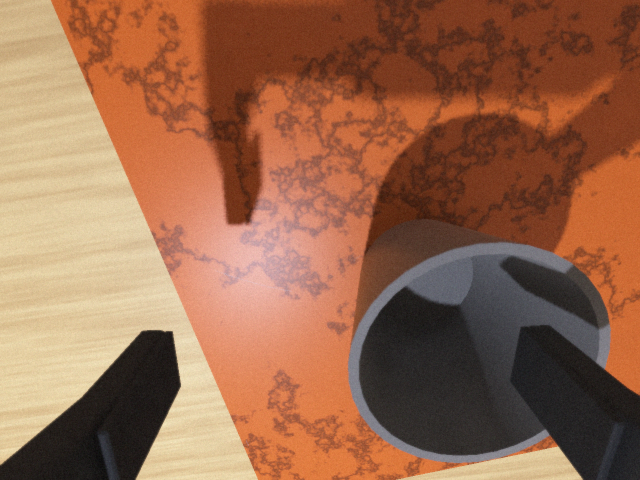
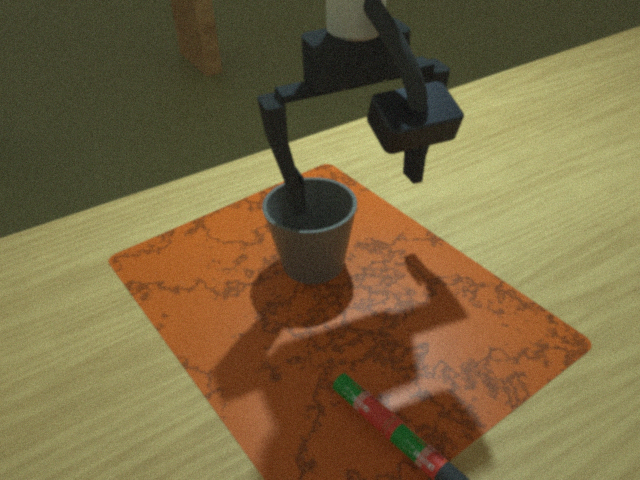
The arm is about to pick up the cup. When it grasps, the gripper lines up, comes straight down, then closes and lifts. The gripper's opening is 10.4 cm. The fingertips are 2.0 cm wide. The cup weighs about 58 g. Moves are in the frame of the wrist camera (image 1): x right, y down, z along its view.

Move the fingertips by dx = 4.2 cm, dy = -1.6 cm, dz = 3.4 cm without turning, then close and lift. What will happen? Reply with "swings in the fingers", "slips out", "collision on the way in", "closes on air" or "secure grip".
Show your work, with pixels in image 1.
Open fingertips: (316, 290) and (573, 287)
Their height above the table: 3.6 cm
Way in: clear.
The fingers overlap it by 3.4 cm from their tips.
Width at the pads: 8.2 cm
Once gripped, the pads press on it head-on.
Weight: about 58 g
Center of mass: (439, 306), 1.0 cm horizontally from the middle of where it's gripped
The pads can hold that.
Answer: secure grip

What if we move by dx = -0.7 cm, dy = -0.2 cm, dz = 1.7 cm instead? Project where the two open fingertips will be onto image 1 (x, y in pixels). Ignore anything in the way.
(177, 337) and (470, 333)

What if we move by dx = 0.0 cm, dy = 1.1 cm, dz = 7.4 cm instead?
(234, 331) and (437, 329)

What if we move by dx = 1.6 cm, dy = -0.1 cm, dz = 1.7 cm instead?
(241, 339) and (532, 335)

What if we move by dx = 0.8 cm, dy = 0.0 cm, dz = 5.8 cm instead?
(242, 318) and (464, 315)

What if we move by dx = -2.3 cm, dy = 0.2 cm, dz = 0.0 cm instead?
(103, 364) and (441, 359)

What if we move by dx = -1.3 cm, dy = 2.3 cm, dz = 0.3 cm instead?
(138, 428) and (468, 422)
